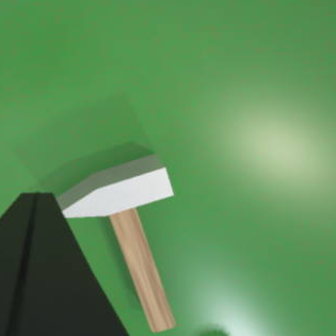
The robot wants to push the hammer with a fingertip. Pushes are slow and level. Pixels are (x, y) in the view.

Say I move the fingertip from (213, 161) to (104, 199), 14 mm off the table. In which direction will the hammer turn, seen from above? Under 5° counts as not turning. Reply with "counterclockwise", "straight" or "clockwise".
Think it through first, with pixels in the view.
In the view, it goes mostly left.
The center of mass is at (120, 194).
The push's line passes through the center of mass.
Pushing left, through the center of mass, slides it with almost no turn.
Answer: straight
